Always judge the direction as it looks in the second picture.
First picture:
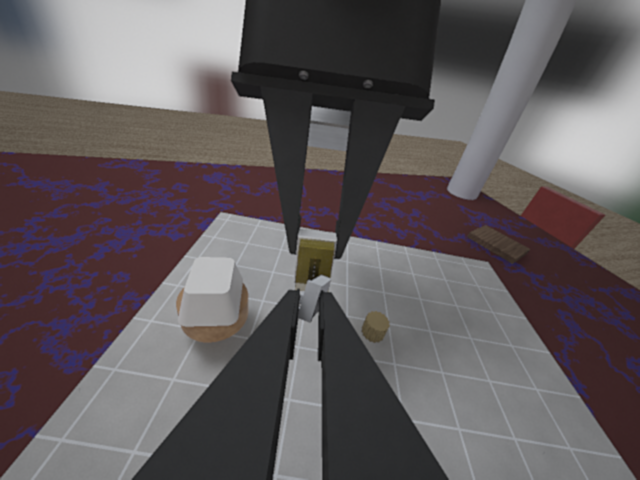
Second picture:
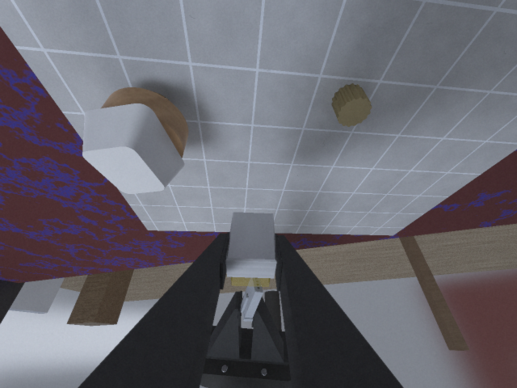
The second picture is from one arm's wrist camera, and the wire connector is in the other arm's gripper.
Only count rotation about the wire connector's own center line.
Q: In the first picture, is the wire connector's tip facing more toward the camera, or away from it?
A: Away
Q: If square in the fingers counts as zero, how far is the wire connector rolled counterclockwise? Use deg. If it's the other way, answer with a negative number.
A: +13
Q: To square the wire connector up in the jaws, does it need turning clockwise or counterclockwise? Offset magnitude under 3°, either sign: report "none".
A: Clockwise
